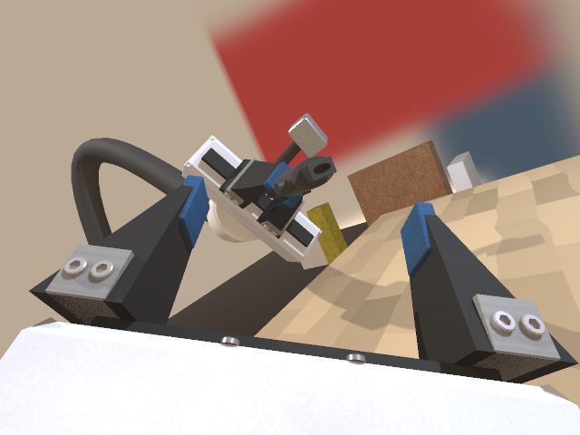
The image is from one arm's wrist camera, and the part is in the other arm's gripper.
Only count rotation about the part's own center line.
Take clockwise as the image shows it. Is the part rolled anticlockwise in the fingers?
no

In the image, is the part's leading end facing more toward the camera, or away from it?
toward

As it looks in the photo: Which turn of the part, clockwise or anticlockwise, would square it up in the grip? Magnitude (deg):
27° anticlockwise

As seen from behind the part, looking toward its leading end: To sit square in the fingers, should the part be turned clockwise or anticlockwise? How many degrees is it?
27° clockwise

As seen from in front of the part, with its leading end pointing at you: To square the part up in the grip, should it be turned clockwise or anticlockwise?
anticlockwise
